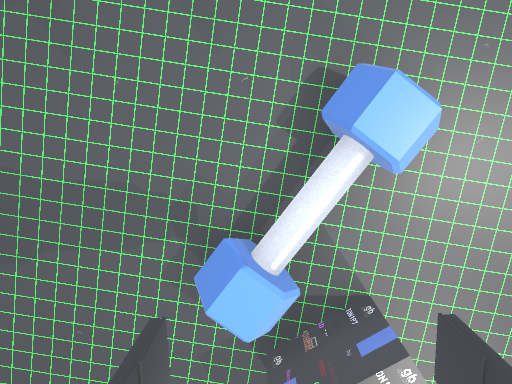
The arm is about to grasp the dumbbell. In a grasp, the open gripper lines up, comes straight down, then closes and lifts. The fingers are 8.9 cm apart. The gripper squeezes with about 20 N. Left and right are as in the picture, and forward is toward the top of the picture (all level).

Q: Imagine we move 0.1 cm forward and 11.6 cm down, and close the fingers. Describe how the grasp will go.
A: A finger hits the dumbbell on the way in.

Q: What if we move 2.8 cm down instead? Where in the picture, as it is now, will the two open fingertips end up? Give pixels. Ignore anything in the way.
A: (187, 307) and (400, 304)

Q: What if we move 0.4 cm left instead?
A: (158, 348) and (424, 346)

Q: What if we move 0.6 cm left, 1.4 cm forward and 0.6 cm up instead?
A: (144, 320) and (429, 317)

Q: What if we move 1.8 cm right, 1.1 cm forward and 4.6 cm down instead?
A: (234, 267) and (427, 264)
